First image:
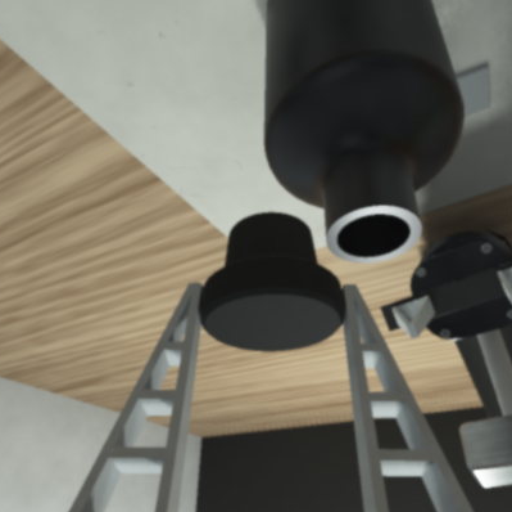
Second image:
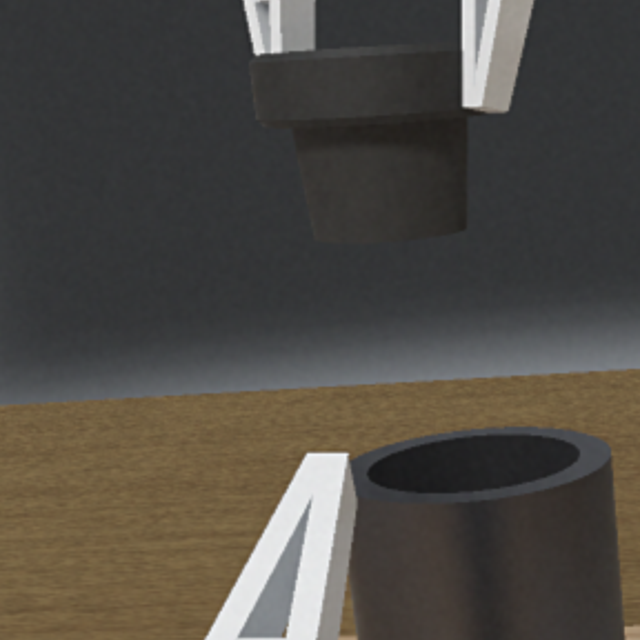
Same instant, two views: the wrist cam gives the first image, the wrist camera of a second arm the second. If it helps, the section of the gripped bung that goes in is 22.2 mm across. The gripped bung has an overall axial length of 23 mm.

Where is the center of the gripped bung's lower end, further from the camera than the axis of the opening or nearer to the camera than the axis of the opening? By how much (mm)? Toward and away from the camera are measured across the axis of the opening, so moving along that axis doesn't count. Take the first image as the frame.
Nearer, 32.2 mm

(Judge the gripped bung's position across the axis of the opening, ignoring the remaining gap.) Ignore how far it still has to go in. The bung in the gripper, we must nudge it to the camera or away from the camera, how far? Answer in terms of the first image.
Away from the camera, 32.2 mm.

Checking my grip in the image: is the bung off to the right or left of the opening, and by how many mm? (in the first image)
Left, 27.9 mm

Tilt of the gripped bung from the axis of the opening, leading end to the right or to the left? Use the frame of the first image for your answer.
Left

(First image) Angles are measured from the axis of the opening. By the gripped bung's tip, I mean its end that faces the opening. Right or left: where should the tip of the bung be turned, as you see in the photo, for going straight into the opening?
right
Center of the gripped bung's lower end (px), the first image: (270, 239)
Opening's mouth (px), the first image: (372, 237)
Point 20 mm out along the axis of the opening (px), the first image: (380, 291)
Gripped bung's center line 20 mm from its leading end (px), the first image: (272, 313)
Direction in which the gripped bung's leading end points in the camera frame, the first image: [-0.02, -0.88, 0.47]
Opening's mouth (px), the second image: (474, 461)
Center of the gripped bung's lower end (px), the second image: (391, 232)
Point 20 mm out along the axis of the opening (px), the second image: (454, 276)
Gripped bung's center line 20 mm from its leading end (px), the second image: (375, 74)
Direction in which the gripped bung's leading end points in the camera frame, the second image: [0.06, 0.95, 0.32]
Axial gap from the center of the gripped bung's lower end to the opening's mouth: 21.2 mm
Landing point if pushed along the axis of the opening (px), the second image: (409, 389)
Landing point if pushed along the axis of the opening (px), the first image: (270, 174)
